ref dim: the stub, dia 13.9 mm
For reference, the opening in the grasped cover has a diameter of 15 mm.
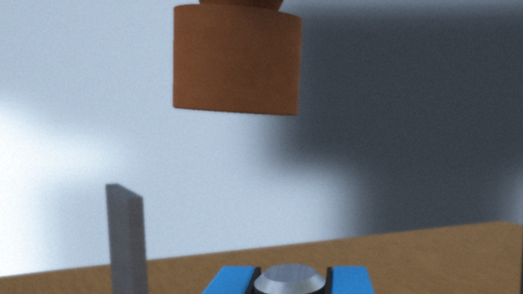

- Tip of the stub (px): (289, 272)
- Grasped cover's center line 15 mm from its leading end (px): (238, 26)
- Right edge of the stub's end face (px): (315, 271)
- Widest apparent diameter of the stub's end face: 52 px
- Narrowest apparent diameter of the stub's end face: 18 px
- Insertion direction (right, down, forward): [0.00, 0.96, 0.28]
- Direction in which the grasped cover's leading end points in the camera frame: [-0.07, 0.98, 0.19]
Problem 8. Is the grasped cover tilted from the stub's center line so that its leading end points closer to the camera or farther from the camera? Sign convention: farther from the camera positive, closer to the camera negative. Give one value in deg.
-5
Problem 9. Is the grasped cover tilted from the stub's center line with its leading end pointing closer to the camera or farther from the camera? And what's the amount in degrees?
Closer, 5°
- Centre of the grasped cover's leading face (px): (236, 111)
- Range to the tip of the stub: 11.8 cm
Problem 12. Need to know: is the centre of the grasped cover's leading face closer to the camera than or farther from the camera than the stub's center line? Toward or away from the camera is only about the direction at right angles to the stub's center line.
Farther
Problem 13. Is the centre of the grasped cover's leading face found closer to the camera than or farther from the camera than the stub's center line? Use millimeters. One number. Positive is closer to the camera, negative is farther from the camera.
-4
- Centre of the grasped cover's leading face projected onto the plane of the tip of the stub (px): (244, 267)
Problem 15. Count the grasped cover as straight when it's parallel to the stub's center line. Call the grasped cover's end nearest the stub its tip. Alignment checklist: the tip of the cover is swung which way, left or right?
left
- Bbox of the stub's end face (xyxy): [263, 263, 315, 282]
